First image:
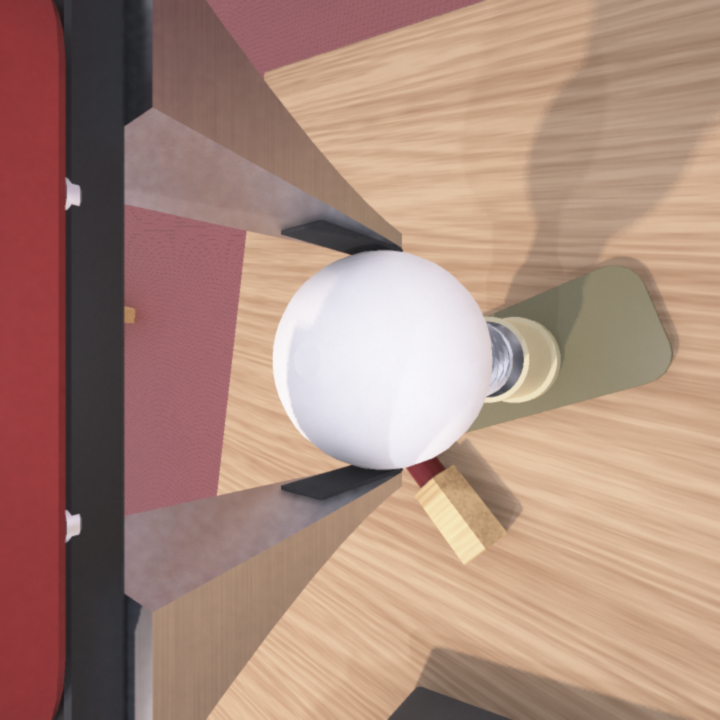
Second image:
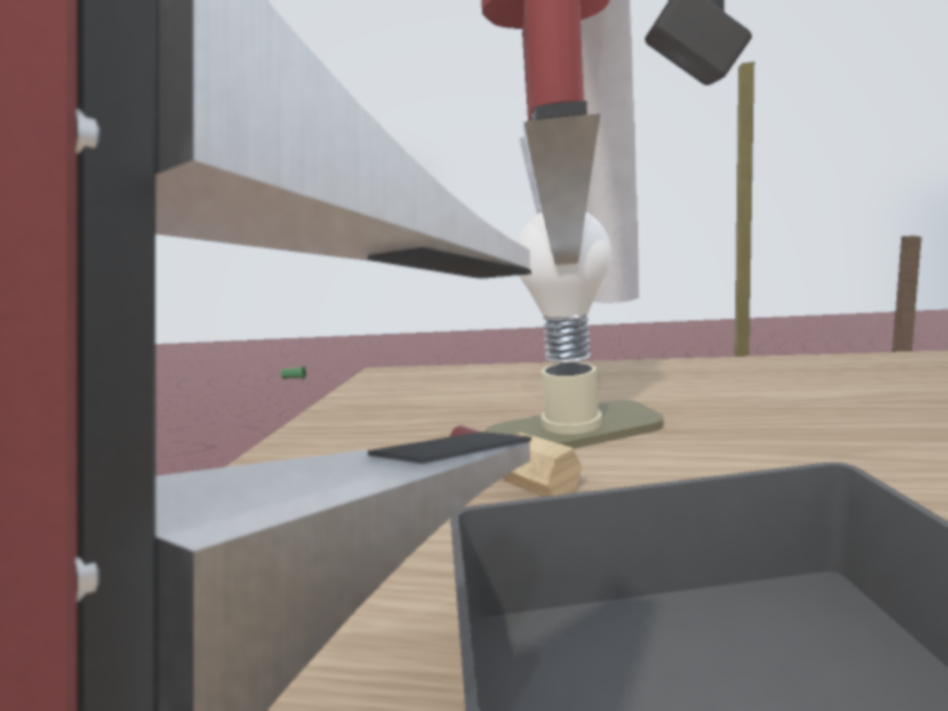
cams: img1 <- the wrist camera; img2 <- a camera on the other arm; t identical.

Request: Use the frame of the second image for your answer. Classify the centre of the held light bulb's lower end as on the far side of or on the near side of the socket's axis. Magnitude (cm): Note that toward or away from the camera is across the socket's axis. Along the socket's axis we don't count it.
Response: 0.0 cm
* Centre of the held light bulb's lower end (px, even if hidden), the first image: (477, 360)
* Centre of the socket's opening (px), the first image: (485, 359)
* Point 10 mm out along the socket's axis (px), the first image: (473, 359)
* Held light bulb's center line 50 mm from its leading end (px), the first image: (397, 360)
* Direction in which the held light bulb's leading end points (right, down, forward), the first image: [0.61, 0.00, 0.79]
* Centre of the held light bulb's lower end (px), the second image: (567, 357)
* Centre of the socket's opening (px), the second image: (568, 369)
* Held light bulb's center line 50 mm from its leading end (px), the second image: (563, 268)
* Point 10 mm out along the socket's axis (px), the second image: (567, 352)
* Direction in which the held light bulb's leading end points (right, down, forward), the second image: [0.09, 0.97, 0.25]
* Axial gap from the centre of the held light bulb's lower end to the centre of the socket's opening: 0.7 cm
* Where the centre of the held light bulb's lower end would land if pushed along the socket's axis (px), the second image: (568, 369)
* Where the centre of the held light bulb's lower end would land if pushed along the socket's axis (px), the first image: (485, 360)
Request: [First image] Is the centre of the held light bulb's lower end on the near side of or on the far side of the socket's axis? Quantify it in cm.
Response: 0.0 cm
